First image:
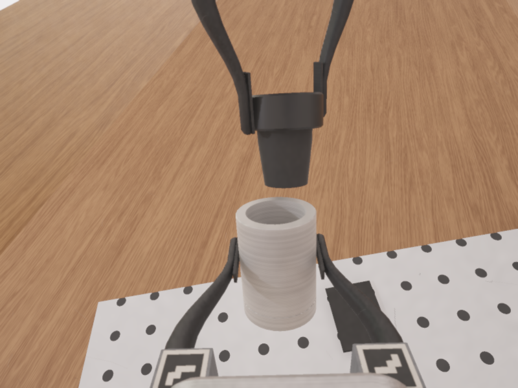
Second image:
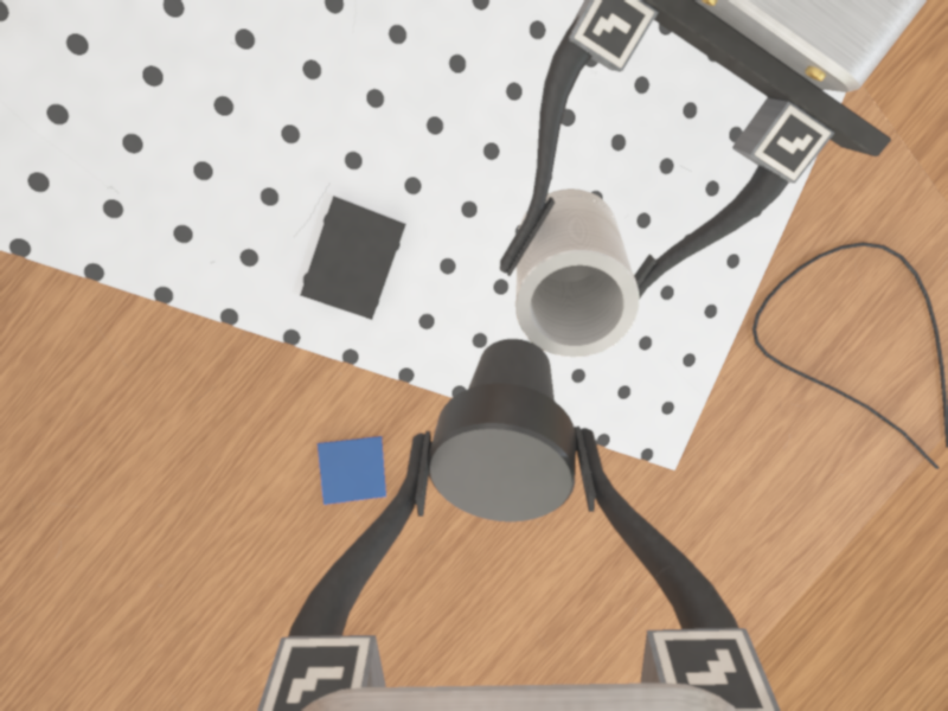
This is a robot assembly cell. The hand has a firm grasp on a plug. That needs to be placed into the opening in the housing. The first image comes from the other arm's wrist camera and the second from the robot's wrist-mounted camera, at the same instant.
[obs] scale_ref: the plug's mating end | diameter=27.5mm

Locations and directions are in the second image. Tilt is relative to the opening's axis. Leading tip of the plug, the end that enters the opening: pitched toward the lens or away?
Toward the lens
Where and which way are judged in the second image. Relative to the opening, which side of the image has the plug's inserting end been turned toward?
Right
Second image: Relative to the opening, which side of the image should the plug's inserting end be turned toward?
Left
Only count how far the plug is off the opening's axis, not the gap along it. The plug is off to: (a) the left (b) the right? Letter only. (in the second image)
a
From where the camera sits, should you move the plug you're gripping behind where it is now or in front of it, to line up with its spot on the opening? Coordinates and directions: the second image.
In front
